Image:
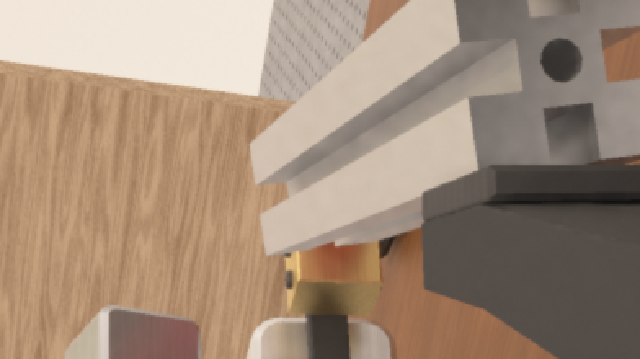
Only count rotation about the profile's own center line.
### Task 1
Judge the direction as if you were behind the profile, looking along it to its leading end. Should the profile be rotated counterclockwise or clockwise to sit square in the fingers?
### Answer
clockwise
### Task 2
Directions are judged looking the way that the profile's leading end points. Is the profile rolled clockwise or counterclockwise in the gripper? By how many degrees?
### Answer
6 degrees counterclockwise
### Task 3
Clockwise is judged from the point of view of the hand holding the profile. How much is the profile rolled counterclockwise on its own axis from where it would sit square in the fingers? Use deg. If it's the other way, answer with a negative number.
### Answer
+6
